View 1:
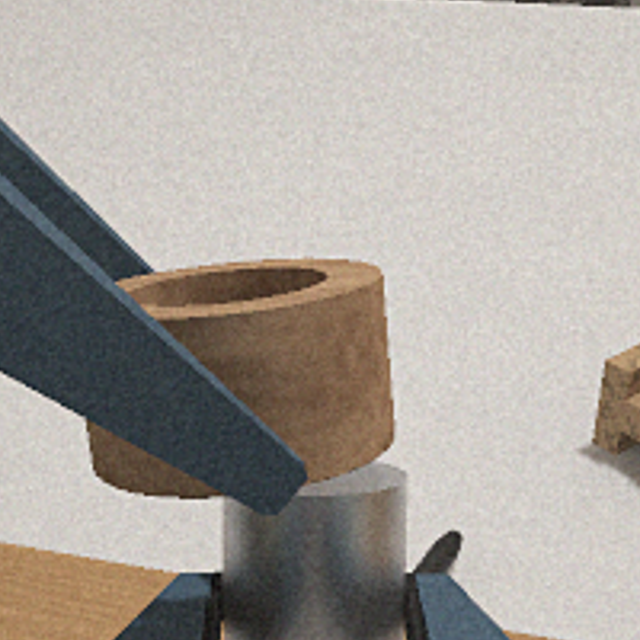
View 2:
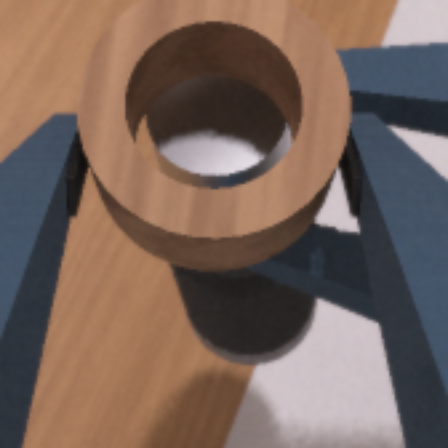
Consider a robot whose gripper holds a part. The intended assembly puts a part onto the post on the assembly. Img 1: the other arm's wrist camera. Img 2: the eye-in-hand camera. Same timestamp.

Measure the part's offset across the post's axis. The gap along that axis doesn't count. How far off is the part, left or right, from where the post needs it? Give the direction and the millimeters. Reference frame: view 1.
8 mm left

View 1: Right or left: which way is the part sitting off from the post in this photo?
left

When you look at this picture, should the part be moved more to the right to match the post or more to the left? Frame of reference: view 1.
right

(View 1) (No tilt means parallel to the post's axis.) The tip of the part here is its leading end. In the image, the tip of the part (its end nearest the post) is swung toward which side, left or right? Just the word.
right

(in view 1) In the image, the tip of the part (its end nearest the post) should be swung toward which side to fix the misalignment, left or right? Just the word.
left

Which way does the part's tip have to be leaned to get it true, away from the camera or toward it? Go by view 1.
Toward

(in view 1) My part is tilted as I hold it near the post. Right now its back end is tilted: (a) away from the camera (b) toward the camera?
b

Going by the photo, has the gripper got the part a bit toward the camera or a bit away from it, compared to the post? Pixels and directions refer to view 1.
A bit toward the camera, 1 mm.

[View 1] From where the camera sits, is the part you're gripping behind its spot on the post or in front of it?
In front
